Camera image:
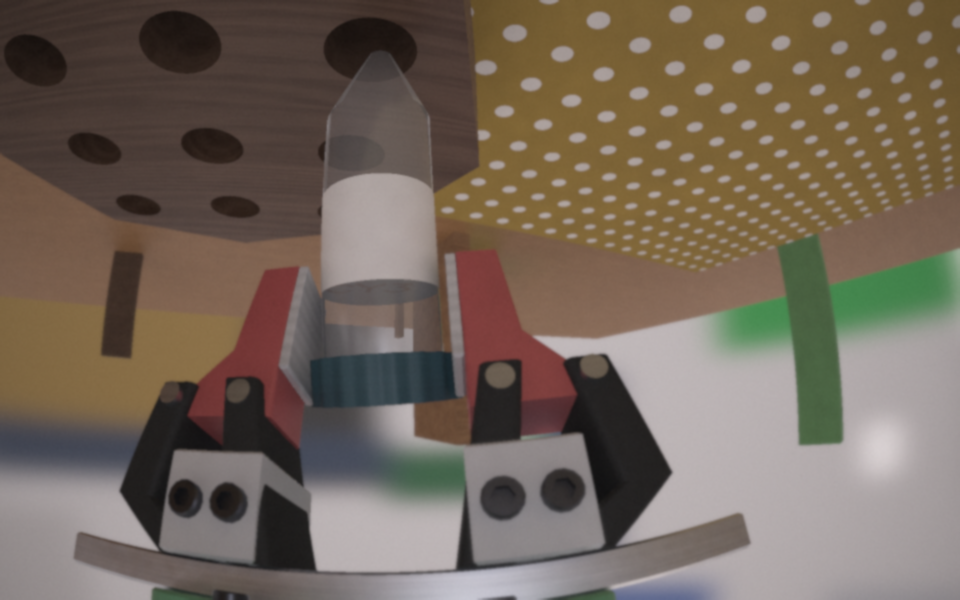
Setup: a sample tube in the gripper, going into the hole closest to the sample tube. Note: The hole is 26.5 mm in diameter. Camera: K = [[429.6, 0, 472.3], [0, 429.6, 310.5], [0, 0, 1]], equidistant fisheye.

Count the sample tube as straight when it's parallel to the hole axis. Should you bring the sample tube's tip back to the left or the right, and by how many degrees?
The right, 4°

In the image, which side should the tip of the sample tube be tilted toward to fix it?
Right

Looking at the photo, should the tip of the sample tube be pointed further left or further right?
It should be pointed further right.

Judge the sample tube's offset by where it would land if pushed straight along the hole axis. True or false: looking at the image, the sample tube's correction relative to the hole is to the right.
False

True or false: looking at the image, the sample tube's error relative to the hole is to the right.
True
